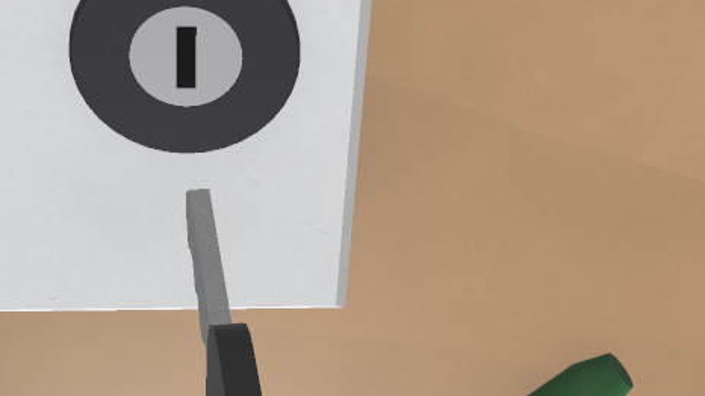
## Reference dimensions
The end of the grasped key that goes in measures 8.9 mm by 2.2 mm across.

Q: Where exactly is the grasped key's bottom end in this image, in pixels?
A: (195, 200)
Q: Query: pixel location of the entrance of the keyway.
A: (186, 57)
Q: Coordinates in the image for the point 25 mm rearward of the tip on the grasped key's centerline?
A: (221, 366)
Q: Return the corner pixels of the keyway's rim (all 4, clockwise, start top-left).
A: (176, 25), (196, 26), (196, 88), (176, 88)
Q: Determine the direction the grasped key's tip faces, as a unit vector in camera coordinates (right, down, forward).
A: [-0.21, -0.69, 0.69]
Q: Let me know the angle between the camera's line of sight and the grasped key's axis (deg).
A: 42.7°
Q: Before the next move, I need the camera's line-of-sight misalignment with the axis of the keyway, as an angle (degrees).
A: 27.9°
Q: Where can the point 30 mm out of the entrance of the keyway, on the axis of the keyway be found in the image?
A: (188, 180)
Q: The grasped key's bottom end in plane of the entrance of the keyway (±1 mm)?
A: No
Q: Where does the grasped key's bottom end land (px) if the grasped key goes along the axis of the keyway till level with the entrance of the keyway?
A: (192, 60)
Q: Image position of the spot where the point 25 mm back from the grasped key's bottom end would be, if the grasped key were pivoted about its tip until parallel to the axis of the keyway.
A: (199, 341)
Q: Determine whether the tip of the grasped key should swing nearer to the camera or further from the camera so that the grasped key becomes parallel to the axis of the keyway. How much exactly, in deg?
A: Further, 8.5°
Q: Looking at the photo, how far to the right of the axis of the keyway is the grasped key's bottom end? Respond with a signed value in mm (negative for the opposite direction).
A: +0.8
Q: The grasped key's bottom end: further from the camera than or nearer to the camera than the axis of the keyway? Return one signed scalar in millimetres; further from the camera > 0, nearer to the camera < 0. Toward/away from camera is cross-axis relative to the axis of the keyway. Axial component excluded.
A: +0.5
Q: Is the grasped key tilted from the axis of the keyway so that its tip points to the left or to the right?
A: Left
